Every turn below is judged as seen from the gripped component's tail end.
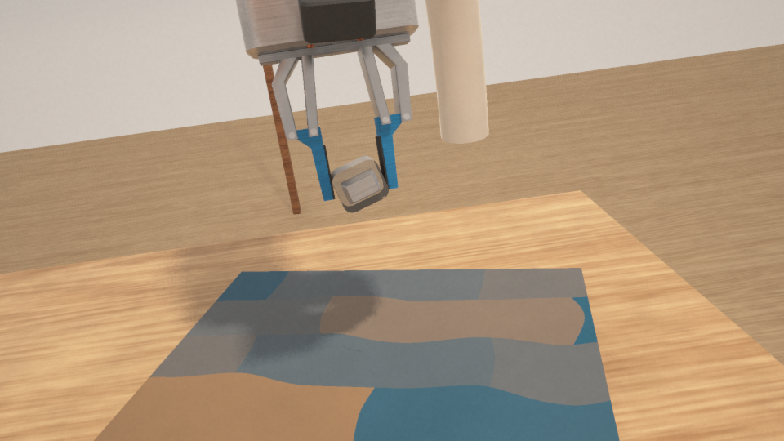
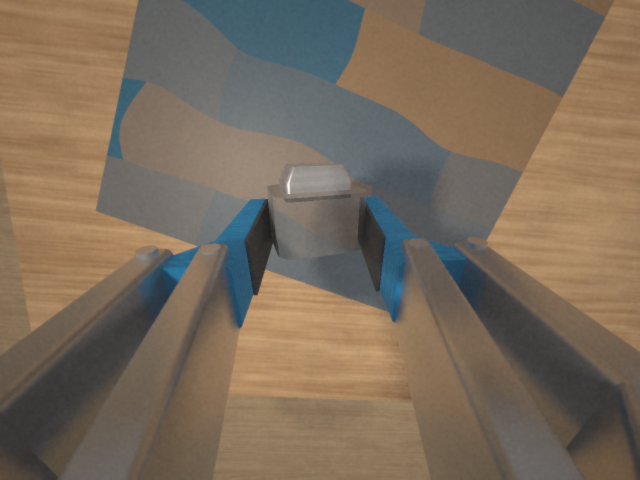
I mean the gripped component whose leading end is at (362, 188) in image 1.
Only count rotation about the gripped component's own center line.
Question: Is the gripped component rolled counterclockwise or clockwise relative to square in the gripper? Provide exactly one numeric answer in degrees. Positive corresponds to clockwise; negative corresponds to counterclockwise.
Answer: 16
